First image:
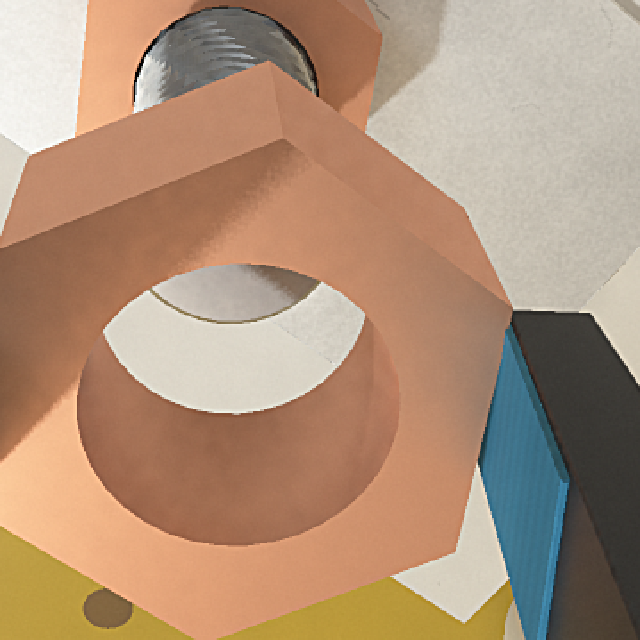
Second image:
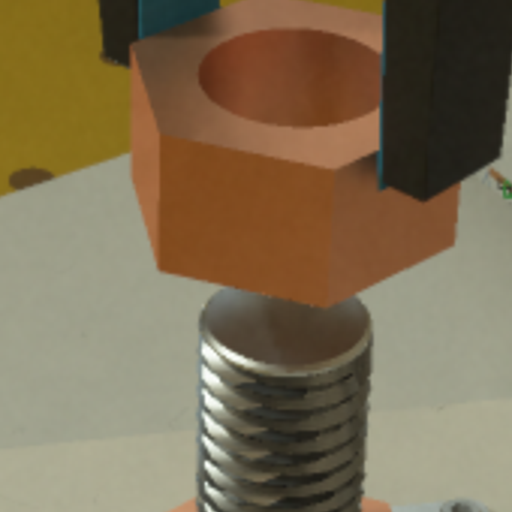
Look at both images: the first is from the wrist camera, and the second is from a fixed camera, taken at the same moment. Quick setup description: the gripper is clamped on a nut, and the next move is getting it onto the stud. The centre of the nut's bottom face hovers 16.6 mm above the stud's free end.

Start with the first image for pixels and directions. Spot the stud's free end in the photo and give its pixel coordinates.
(232, 225)

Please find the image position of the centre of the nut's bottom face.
(233, 294)

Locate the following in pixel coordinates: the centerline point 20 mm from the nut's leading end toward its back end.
(239, 408)

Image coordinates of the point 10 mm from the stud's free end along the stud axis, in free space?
(234, 266)

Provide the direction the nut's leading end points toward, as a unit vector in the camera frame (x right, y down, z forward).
[-0.08, -0.38, 0.92]

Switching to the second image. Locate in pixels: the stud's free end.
(286, 317)

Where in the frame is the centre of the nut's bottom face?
(290, 212)

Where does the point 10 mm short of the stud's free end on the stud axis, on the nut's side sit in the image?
(289, 255)

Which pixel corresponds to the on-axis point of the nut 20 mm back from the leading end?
(296, 79)

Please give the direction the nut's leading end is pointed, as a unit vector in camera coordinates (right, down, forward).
[-0.03, 0.80, 0.59]

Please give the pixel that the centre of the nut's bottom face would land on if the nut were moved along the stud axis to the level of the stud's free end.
(286, 316)

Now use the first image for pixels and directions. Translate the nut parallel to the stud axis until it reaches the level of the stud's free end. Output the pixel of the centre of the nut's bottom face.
(230, 224)
